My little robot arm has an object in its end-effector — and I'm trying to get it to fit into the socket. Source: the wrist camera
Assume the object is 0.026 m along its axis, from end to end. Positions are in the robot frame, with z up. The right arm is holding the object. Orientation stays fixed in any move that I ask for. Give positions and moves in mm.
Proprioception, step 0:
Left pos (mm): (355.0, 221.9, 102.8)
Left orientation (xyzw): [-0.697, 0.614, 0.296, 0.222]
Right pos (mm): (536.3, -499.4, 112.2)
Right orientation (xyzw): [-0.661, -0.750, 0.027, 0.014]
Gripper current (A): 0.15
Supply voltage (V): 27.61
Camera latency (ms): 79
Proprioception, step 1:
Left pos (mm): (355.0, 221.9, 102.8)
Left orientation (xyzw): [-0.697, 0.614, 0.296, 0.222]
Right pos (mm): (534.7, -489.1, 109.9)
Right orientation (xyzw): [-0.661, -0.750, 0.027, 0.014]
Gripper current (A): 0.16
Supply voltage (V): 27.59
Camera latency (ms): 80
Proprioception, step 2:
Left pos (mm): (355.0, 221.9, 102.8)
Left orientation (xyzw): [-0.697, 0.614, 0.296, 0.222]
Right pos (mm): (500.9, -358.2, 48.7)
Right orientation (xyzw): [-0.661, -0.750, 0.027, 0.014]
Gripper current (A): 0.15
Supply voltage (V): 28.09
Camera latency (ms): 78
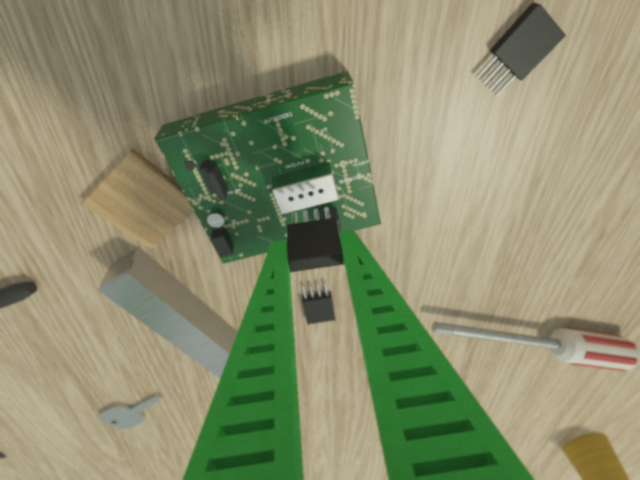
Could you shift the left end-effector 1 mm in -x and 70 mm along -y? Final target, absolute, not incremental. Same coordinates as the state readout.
(354.0, 151.9, 102.8)
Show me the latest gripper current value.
0.15 A
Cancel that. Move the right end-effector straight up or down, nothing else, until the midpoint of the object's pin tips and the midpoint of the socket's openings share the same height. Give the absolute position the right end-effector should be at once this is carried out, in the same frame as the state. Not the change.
(500.9, -358.2, 40.4)
